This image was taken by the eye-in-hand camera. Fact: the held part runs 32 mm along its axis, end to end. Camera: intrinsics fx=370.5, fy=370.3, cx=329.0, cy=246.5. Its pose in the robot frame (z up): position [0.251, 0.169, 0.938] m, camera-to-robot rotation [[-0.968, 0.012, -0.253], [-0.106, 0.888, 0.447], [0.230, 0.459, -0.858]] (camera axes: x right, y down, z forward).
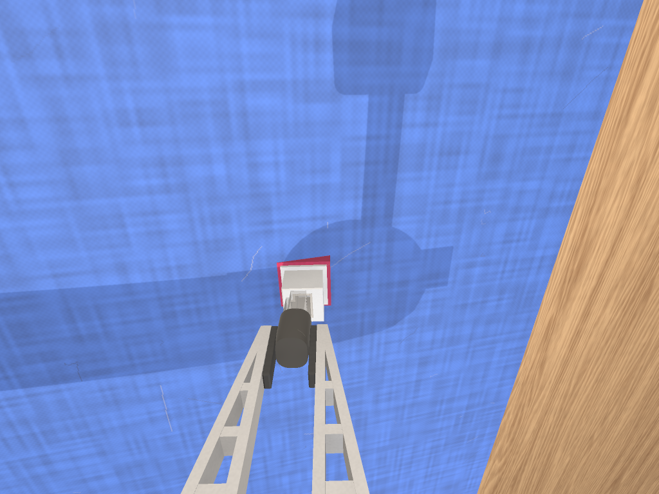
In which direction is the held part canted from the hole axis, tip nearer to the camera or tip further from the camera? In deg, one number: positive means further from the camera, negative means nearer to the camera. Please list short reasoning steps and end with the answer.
If it were straight, the held part would be seen about 37° from end-on
It's seen about 34° from end-on
Its back end leans 37 - 34 = 3° nearer to the camera, so its tip points further from the camera
Answer: +3
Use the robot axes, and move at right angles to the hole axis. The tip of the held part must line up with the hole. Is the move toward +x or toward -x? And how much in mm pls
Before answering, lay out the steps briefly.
Move to the right ≈ 1.9 mm, along [-0.98, 0.00, 0.22]
Move further from the camera ≈ 9.9 mm, along [0.00, 1.00, -0.03]
x: 1.9 × -0.98 + 9.9 × 0.0 = -1.9 mm
Answer: 1.9 mm -x
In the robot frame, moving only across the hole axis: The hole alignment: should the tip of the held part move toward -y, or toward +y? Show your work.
Move to the right ≈ 1.9 mm, along [-0.98, 0.00, 0.22]
Move further from the camera ≈ 9.9 mm, along [0.00, 1.00, -0.03]
y: 1.9 × 0.0 + 9.9 × 1.0 = 9.9 mm
Answer: +y
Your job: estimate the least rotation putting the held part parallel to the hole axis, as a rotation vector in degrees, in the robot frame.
[-3, -2, 1]
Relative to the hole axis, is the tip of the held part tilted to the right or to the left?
Right
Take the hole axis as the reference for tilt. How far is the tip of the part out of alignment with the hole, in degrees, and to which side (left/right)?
2 degrees, right
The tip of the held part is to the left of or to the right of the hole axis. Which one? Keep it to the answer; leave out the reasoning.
Left
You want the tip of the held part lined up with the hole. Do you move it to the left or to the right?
Right
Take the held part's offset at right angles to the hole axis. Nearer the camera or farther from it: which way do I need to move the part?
Farther from it.
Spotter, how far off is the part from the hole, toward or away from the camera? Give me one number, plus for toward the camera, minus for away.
+9.9 mm
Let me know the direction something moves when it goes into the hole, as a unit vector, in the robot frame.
[-0.22, -0.03, -0.98]
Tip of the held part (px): [299, 301]
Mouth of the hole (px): [303, 305]
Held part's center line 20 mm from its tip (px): [294, 331]
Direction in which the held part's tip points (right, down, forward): [0.01, -0.42, 0.91]
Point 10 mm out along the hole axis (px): [302, 319]
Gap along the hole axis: 10.2 mm
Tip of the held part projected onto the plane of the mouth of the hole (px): [300, 288]
